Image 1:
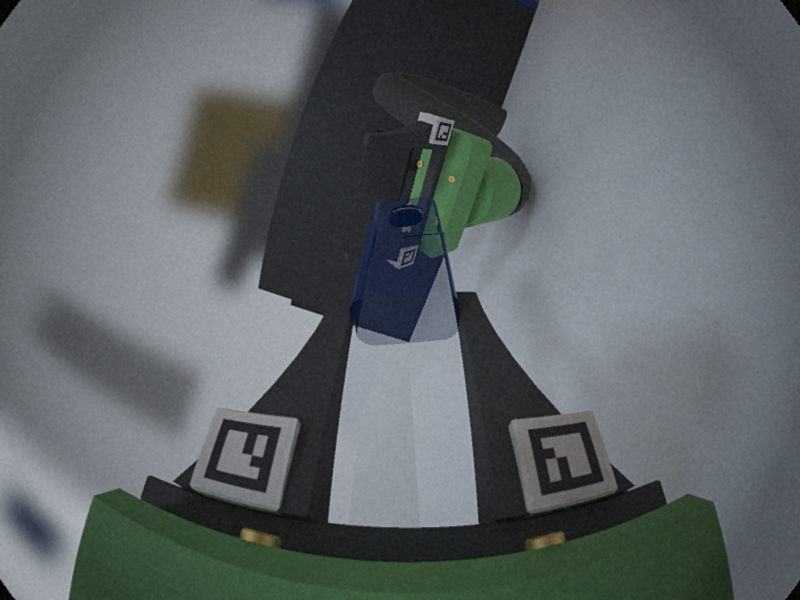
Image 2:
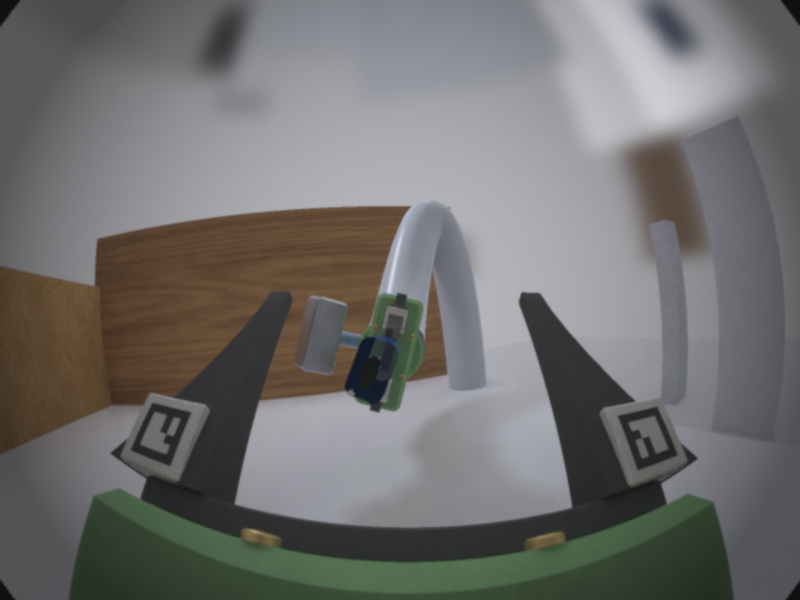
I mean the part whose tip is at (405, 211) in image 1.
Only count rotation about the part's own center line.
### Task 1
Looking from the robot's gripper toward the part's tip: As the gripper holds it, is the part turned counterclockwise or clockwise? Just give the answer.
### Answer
counterclockwise
